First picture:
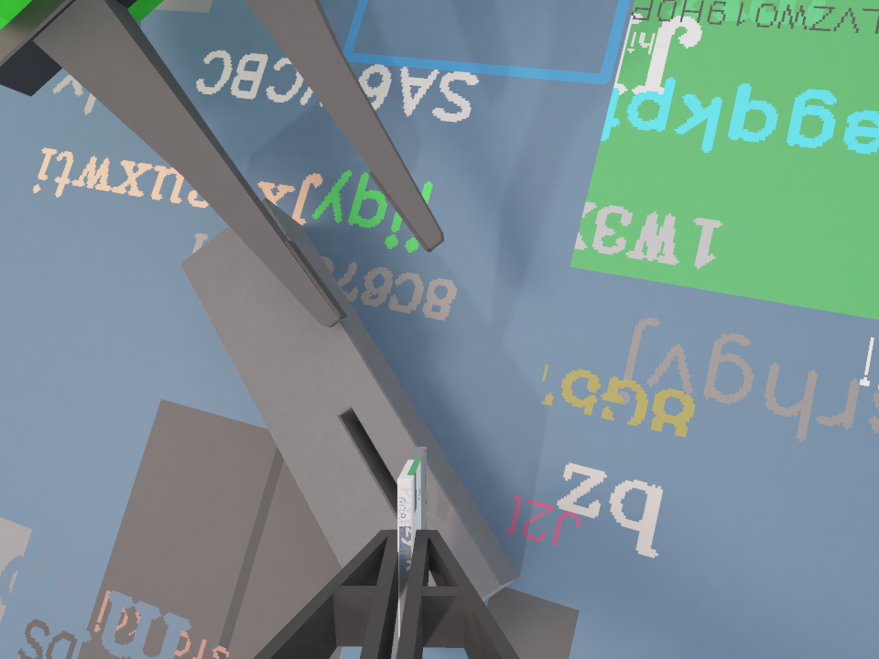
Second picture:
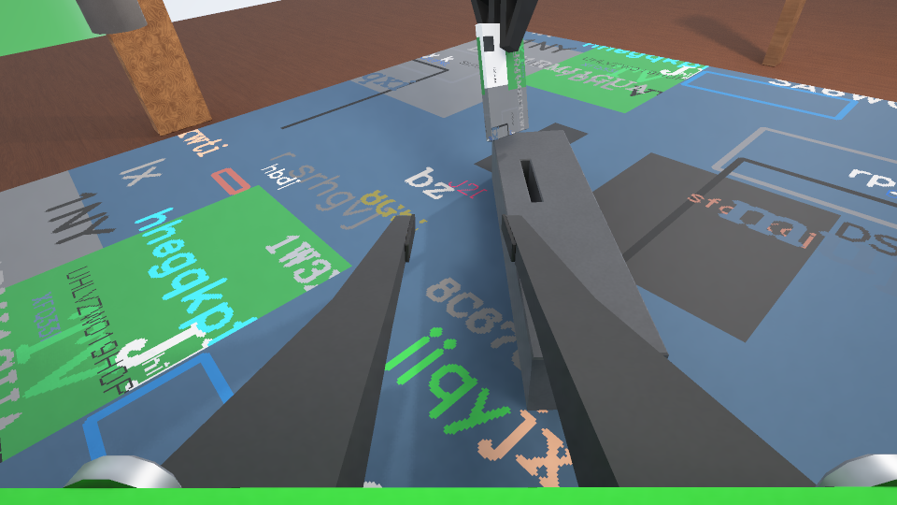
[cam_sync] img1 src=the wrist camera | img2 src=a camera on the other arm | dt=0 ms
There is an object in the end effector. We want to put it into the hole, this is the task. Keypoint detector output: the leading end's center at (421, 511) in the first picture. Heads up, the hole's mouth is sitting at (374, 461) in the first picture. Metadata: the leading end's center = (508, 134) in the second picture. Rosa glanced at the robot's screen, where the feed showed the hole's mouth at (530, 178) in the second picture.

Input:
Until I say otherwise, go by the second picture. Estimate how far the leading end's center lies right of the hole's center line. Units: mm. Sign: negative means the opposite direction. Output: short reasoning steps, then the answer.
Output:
Leading end at (508, 134), hole at (530, 178)
Gap along the axis ≈ 7.8 mm
Pushed straight in, it lands at (508, 156)
Its miss has a component of 23.2 px left
Scale that way ≈ 3.17 px/mm
Offset = 23.2 / 3.17 = 7.3 mm
Final answer: -7.3
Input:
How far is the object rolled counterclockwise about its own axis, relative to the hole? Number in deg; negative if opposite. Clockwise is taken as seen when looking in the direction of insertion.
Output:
-35
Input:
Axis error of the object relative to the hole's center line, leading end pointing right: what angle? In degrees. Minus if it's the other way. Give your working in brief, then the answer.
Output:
Leading end at (508, 134)
20 mm back along its center line: (503, 67)
If it were straight, that would be at (510, 70)
The difference has a component of 7.8 px left
At about 3.38 px/mm, that's 7.8 / 3.38 = 2.3 mm
Its back end leans asin(2.3 / 20) = 7° that way, so its leading end points right
Final answer: 7
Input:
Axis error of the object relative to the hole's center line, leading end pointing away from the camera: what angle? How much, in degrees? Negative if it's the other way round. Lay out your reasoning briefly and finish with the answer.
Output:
If it were straight, the object would be seen about 65° from end-on
It's seen about 83° from end-on
Its back end leans 83 - 65 = 18° farther from the camera, so its leading end points closer to the camera
Final answer: -18
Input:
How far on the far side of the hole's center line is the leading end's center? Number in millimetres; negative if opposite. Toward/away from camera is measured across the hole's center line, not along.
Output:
14.0
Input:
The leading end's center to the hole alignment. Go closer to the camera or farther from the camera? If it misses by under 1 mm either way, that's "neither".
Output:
closer
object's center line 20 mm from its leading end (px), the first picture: (412, 541)
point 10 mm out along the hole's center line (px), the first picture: (355, 458)
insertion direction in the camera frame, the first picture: [0.28, 0.22, 0.93]
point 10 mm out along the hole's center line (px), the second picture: (532, 148)
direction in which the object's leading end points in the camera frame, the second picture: [0.13, 0.92, 0.36]
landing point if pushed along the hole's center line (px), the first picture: (433, 511)
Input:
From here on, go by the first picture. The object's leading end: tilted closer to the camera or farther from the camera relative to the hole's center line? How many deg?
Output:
15° farther
